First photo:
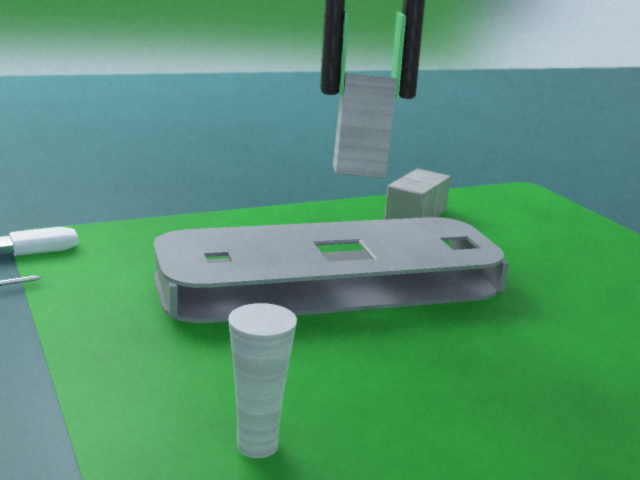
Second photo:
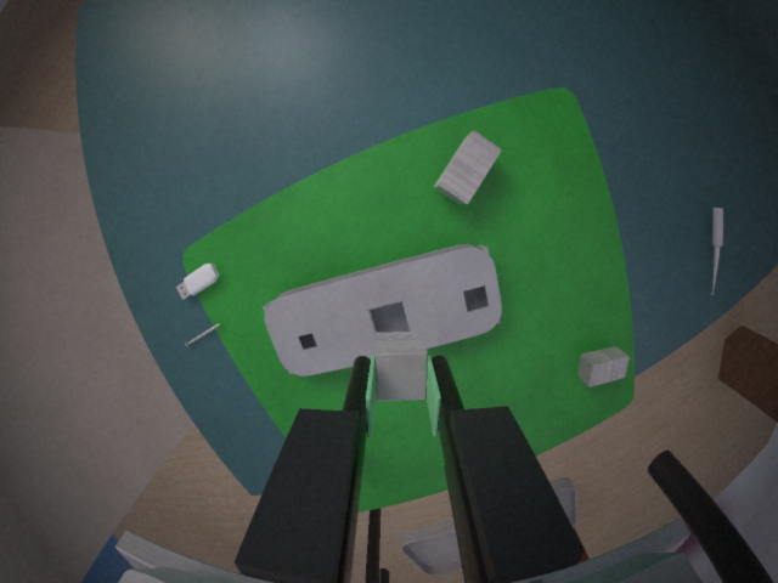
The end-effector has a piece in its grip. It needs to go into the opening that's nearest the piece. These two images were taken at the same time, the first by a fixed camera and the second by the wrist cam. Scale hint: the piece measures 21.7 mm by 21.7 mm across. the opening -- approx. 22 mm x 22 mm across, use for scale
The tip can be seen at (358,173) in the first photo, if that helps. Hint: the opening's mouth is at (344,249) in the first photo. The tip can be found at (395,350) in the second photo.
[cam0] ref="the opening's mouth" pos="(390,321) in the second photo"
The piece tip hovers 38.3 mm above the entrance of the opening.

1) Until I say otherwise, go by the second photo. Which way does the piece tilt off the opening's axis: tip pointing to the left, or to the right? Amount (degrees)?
left, 2°
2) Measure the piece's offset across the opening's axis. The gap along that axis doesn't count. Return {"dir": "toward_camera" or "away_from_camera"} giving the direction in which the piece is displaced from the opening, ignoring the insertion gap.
{"dir": "away_from_camera"}
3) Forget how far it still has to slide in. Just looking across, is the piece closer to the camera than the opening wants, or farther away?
farther away
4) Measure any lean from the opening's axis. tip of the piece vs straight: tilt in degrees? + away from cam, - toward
+10°
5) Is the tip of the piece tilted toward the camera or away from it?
away
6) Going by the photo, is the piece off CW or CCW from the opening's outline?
It's off 15° CW.
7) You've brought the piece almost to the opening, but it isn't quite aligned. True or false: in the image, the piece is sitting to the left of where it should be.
False
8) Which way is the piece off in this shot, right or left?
It's off to the right.
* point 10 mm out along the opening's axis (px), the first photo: (346,229)
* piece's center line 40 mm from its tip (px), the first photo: (368,82)
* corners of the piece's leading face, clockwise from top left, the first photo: (333,168), (378,172), (384,178), (337,174)
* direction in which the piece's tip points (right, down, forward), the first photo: [-0.10, 0.97, 0.20]
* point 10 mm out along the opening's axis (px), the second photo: (390,327)
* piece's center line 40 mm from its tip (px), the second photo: (401,375)
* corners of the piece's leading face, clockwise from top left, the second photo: (376,332), (414,332), (414,367), (377,368)
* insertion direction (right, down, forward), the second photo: [0.00, -0.26, 0.97]
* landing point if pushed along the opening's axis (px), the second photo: (394,325)
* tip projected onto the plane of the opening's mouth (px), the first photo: (351,252)
